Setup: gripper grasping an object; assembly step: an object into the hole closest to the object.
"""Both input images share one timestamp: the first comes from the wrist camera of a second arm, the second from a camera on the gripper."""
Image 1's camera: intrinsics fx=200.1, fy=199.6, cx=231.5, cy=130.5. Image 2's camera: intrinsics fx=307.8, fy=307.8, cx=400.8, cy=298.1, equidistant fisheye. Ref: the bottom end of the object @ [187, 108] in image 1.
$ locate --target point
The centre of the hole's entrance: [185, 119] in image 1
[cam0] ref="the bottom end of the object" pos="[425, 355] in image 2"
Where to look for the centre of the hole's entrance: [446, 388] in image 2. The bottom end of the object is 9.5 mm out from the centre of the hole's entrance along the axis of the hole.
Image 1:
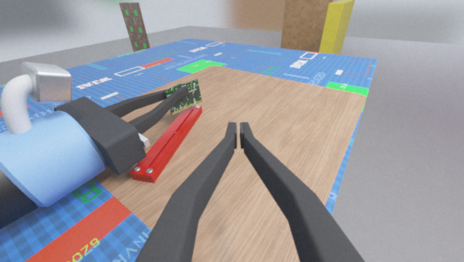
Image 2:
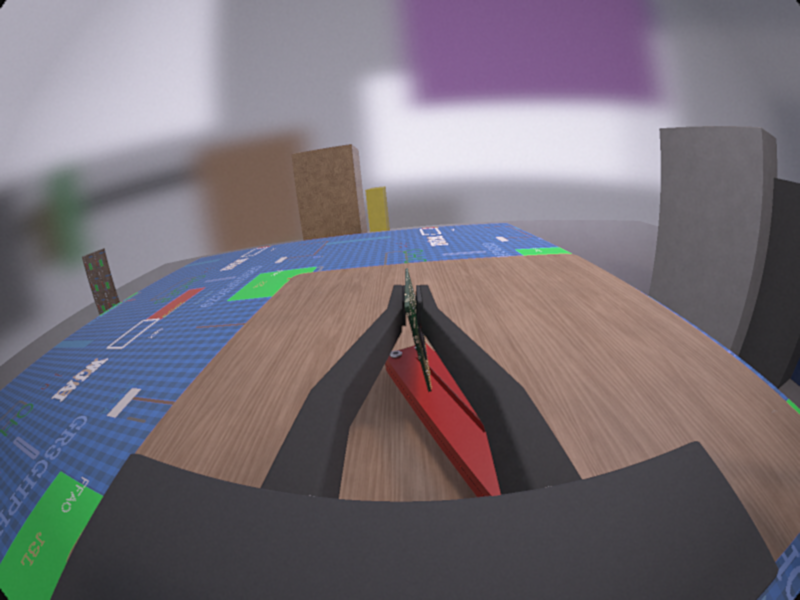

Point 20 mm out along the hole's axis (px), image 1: [183, 107]
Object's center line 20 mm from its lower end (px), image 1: [185, 95]
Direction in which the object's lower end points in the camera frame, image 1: [0.13, 0.89, 0.43]
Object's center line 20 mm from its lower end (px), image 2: [416, 318]
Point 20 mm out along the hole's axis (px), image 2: [446, 352]
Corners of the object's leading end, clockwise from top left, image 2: [421, 330], [424, 330], [431, 390], [427, 391]
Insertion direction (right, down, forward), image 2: [0.09, 0.92, 0.37]
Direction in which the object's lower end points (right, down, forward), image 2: [0.25, 0.92, 0.29]
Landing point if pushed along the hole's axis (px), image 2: [426, 370]
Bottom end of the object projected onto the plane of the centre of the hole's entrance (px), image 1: [188, 113]
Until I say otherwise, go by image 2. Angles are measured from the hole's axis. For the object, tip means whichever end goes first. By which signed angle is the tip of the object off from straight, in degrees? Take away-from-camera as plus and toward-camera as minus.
-4°
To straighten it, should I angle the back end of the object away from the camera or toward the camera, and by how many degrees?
Toward the camera, 4 degrees
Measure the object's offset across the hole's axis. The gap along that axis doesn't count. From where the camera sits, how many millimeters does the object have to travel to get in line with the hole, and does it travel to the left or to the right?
10 mm, to the right
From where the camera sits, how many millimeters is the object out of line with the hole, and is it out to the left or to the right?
10 mm, to the left
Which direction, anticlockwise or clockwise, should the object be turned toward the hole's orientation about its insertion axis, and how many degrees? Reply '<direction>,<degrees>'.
anticlockwise,23
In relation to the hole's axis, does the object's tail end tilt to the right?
No
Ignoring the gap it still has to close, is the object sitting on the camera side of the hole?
No
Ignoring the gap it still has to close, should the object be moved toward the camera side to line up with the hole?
Yes
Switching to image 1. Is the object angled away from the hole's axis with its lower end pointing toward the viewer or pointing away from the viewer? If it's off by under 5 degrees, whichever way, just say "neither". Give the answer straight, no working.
Toward
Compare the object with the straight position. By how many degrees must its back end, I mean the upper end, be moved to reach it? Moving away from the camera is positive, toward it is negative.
-10°
